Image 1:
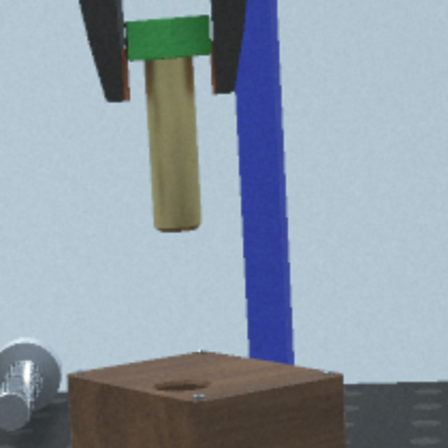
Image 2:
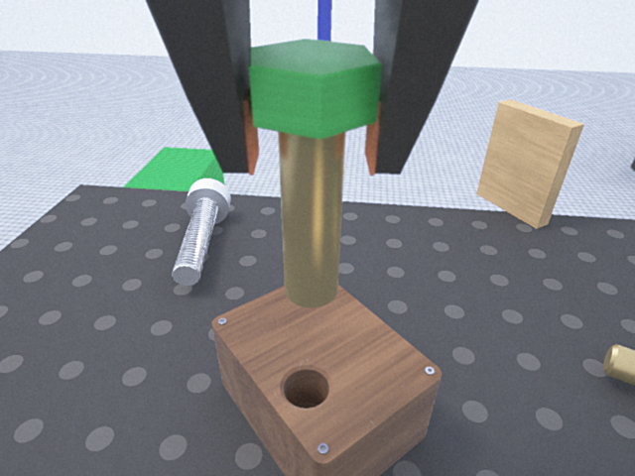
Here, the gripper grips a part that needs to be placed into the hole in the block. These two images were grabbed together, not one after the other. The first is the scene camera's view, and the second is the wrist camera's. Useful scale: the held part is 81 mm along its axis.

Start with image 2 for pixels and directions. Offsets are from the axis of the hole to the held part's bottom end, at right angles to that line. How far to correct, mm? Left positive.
2.1 mm
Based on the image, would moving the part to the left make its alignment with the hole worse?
No
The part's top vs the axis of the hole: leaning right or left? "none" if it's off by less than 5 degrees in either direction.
none
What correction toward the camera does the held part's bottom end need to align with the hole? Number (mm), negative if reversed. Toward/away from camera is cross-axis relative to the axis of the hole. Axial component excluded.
-7.8
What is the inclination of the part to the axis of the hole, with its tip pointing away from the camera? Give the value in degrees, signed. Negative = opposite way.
2
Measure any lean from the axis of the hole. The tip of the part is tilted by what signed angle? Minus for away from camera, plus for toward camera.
-2°
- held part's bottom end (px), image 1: (178, 229)
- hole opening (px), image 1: (182, 385)
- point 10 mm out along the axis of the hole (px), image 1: (180, 361)
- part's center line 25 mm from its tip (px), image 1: (174, 165)
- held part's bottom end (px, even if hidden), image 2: (311, 292)
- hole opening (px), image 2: (306, 385)
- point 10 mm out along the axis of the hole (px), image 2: (306, 371)
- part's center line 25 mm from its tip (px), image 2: (311, 236)
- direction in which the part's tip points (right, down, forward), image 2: [-0.01, 0.80, 0.60]
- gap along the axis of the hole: 63.3 mm
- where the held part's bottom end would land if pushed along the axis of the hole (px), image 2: (311, 400)
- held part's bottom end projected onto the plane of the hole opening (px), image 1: (187, 388)
